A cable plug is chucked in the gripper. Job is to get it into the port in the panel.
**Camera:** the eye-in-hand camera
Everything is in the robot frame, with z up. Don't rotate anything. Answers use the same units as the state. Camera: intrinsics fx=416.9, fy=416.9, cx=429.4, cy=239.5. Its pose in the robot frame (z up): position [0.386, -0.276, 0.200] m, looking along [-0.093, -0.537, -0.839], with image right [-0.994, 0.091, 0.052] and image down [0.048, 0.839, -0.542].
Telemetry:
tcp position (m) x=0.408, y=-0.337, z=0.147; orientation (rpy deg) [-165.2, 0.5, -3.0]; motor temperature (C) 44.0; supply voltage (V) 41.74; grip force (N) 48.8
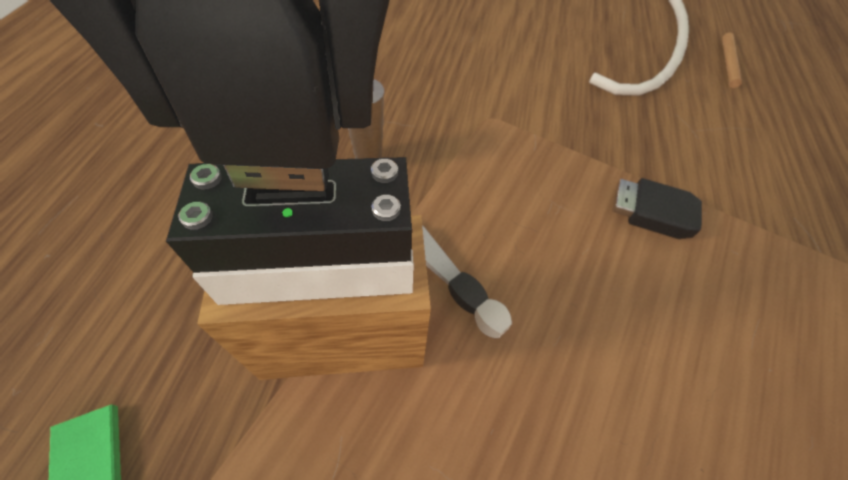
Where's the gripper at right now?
x=0.408, y=-0.337, z=0.147
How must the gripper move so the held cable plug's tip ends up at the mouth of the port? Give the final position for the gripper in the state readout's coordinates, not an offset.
x=0.408, y=-0.339, z=0.140
